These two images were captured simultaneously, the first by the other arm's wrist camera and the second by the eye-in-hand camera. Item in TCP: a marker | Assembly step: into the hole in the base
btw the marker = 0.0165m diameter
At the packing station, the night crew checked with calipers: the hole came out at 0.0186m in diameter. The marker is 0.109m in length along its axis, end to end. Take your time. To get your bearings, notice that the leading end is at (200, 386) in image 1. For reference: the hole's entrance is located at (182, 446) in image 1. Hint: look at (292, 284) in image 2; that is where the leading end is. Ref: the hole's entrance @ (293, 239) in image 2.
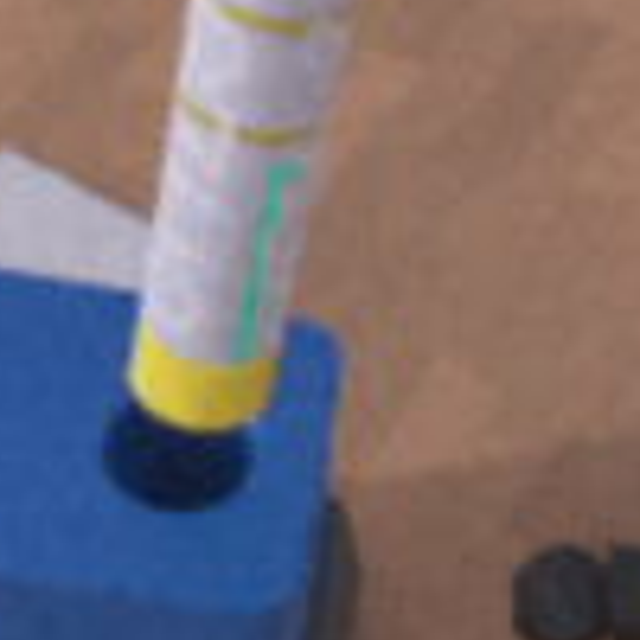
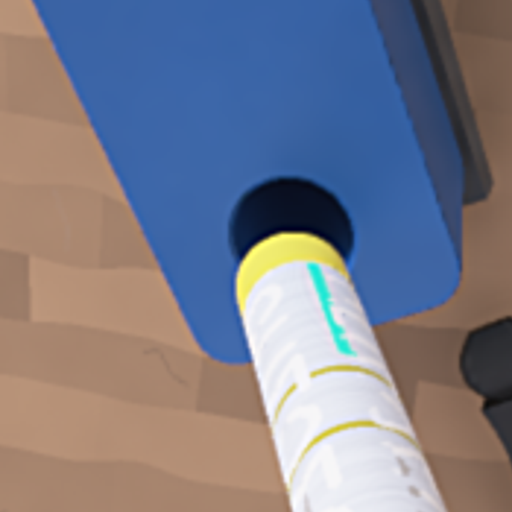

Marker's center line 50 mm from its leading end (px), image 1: (265, 37)
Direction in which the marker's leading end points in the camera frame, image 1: [-0.23, 0.77, 0.59]
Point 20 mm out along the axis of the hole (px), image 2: (279, 295)
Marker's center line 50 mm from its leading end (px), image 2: (350, 456)
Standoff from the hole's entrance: 12.7 mm
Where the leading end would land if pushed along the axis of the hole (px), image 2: (300, 249)
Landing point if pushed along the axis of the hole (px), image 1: (197, 446)
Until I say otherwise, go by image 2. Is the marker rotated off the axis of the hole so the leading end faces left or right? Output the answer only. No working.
Left
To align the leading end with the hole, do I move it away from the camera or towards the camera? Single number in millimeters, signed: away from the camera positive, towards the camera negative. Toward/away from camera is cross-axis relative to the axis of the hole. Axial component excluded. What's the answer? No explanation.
-1.3
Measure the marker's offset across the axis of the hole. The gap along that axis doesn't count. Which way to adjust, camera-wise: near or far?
Near.
